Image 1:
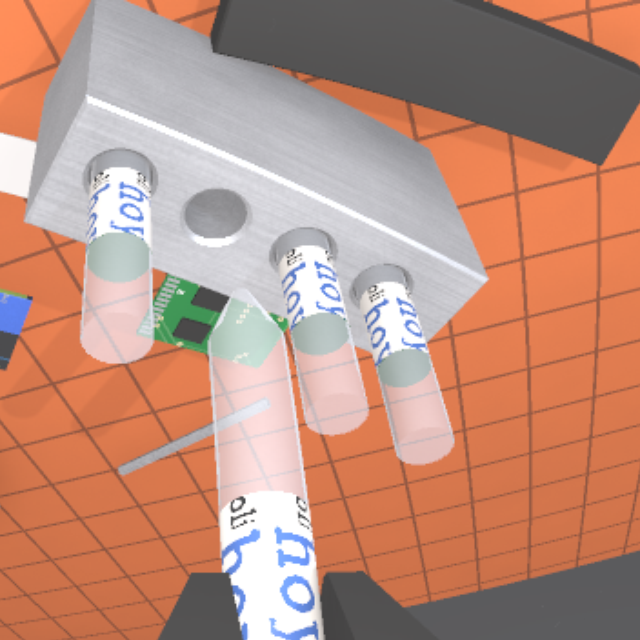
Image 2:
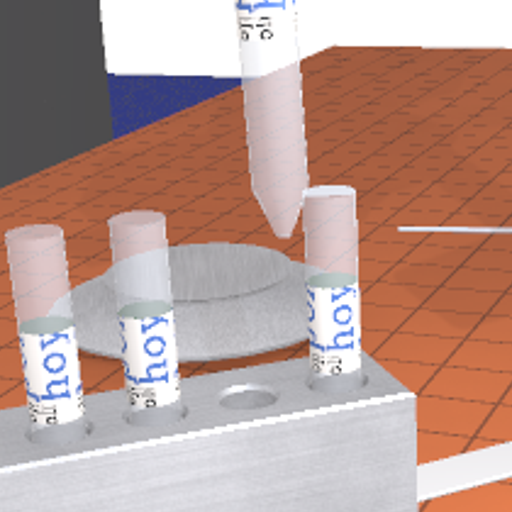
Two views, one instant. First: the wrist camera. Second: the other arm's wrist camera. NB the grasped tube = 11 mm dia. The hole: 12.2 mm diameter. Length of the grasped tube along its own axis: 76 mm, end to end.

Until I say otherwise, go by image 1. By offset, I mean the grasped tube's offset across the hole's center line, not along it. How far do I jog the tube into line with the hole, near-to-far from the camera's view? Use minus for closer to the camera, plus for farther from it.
+13.9 mm
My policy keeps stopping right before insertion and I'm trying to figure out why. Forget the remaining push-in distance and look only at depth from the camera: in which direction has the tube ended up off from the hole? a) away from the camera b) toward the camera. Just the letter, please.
b
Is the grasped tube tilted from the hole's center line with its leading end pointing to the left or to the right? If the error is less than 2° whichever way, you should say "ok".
ok
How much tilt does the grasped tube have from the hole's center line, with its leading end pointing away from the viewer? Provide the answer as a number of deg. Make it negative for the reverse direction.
-2
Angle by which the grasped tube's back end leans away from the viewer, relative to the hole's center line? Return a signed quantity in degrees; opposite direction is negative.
2
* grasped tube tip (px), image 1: (240, 294)
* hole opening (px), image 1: (216, 217)
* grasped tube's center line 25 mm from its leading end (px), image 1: (255, 428)
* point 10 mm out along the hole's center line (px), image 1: (219, 250)
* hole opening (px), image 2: (247, 396)
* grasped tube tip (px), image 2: (284, 236)
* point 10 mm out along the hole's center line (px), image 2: (244, 353)
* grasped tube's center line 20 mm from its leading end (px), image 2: (275, 133)
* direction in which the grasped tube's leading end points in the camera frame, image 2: [0.08, 0.92, 0.37]
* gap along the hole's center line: 37.9 mm
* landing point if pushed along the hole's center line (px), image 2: (293, 413)
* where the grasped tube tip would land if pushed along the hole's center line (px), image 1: (221, 157)
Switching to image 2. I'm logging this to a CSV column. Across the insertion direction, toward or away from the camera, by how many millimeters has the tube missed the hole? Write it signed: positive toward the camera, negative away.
10.5
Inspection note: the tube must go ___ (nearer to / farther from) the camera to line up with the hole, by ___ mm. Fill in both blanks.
Farther from, 10.5 mm
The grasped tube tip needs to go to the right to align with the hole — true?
no
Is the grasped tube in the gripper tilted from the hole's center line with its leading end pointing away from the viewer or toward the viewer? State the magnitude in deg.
toward, 2°
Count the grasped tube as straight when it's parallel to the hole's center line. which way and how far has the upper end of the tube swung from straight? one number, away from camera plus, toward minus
+2°
